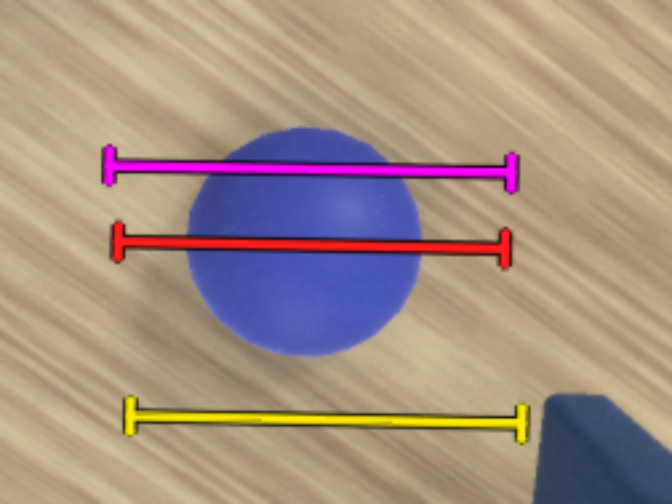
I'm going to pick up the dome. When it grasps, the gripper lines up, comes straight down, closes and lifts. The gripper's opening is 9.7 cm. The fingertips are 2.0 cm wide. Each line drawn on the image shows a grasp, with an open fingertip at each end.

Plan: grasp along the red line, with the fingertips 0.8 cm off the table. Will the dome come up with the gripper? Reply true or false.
true
